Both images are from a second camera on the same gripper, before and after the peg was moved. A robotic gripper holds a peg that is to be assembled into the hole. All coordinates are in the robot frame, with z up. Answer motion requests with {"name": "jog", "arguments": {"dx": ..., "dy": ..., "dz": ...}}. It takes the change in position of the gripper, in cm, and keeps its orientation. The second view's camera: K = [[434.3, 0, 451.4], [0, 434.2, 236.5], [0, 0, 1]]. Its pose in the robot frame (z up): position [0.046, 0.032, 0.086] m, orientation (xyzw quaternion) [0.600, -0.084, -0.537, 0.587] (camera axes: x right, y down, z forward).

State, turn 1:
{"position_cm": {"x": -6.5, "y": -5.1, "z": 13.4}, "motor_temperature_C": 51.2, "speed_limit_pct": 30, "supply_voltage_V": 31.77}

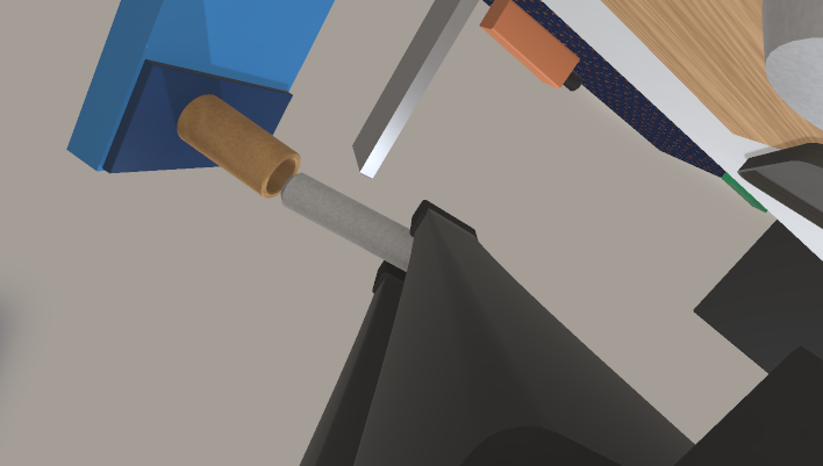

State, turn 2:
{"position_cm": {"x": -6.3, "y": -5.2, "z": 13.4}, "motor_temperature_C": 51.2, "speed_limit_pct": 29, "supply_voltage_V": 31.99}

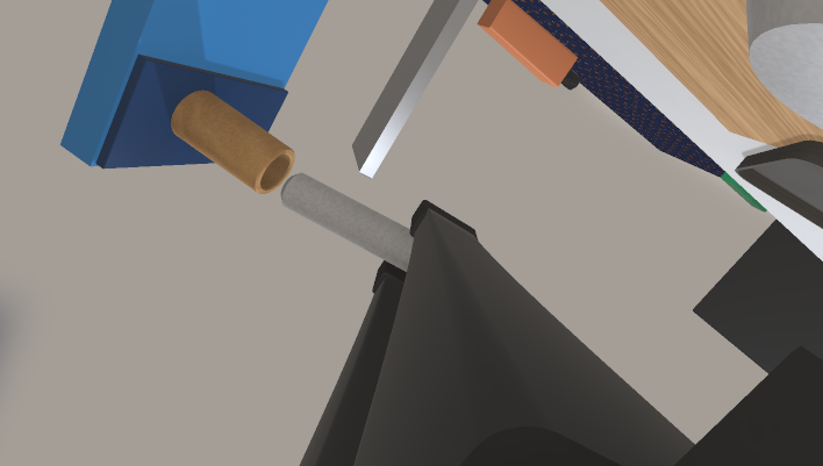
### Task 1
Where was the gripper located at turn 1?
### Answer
{"x": -6.5, "y": -5.1, "z": 13.4}

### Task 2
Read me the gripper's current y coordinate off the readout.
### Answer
-5.2

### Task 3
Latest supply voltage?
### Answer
31.99 V

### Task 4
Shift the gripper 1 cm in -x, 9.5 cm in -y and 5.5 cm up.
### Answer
{"name": "jog", "arguments": {"dx": -1.0, "dy": -9.5, "dz": 5.5}}
